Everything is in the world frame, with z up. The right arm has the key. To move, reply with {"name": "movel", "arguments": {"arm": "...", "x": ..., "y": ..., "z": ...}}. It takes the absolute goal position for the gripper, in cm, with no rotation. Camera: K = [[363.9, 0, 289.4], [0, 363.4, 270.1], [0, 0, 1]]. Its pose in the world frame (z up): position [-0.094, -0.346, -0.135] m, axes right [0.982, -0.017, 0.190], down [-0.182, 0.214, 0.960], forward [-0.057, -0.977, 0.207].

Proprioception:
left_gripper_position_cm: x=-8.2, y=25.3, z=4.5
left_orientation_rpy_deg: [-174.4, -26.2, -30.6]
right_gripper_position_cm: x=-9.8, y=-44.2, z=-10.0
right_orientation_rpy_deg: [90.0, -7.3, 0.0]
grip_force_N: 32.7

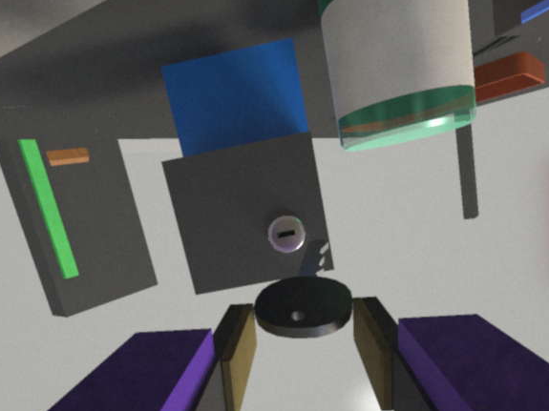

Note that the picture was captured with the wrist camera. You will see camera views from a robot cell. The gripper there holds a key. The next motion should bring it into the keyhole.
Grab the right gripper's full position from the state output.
x=-9.8, y=-44.2, z=-10.0
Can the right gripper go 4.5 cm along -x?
{"name": "movel", "arguments": {"arm": "right", "x": -14.3, "y": -44.2, "z": -10.0}}
